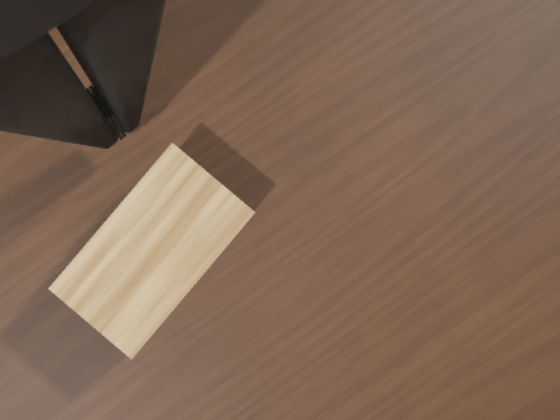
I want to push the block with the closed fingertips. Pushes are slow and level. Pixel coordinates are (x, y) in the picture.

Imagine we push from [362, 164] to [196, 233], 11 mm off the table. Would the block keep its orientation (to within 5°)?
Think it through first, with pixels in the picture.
In the picture, it goes mostly left.
The center of mass is at [154, 250].
The push's line passes through the center of mass.
Pushing left, through the center of mass, slides it with almost no turn.
Answer: Yes
